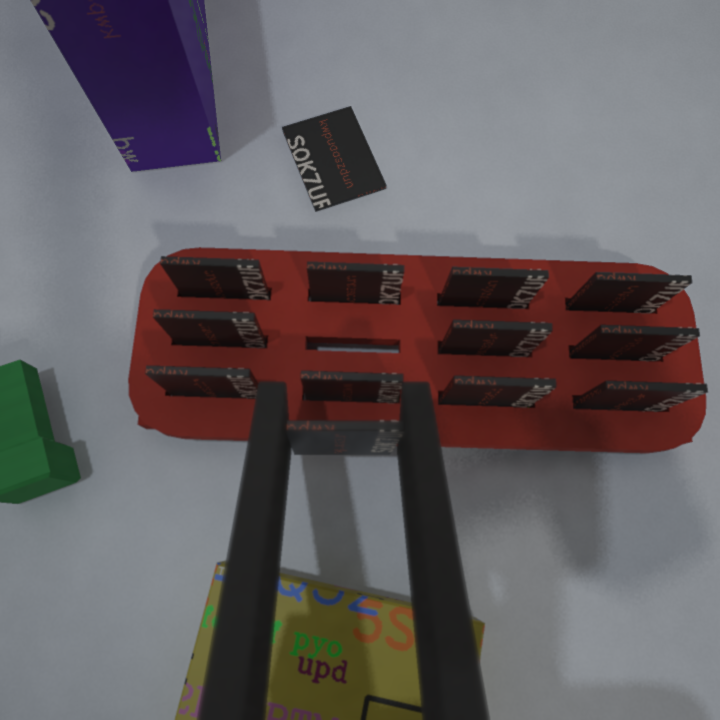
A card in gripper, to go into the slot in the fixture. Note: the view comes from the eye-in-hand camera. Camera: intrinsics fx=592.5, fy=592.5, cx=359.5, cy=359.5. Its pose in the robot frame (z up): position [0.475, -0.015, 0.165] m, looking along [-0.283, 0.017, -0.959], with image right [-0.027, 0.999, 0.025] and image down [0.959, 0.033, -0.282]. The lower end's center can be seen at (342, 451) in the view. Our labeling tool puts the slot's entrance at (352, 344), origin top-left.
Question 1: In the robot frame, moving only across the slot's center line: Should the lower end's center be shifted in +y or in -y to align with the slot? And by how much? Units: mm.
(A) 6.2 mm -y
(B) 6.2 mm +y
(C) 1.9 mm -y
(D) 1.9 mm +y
D

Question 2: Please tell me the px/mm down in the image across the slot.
3.5

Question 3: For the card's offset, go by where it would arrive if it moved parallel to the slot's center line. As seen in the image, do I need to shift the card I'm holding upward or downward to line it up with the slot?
upward

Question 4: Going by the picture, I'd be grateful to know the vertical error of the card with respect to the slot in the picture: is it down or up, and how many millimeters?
Down, 29.0 mm

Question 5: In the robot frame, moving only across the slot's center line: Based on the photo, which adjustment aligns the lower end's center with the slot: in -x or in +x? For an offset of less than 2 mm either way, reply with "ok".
-x

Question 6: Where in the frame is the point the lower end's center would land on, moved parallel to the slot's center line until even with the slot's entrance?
(342, 452)

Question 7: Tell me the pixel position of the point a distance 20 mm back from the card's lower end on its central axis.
(344, 436)

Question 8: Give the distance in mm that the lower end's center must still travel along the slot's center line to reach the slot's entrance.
2.4 mm

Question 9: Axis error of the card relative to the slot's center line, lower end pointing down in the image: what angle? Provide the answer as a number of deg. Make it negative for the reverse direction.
2

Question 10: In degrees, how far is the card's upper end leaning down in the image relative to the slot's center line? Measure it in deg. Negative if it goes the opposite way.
-2

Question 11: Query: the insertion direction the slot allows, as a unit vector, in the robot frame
[0.00, 0.00, -1.00]

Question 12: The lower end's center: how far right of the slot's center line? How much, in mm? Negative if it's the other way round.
-2.7

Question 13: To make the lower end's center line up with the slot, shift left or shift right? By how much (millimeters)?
right, 2.7 mm

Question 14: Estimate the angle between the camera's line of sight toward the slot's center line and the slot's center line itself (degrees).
18°

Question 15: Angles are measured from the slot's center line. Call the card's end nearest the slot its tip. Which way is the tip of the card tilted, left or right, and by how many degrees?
Left, 2 degrees

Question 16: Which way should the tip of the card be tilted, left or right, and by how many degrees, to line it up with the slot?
Right, 2 degrees

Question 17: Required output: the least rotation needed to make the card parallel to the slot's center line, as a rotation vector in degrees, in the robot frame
[1, 2, 0]

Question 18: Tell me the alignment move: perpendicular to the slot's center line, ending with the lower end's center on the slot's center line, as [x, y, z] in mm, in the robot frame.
[-29.1, 1.9, 0.0]

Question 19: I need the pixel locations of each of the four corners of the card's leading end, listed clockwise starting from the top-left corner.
(294, 446), (389, 446), (389, 455), (294, 455)

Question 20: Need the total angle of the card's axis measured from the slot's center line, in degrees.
2°
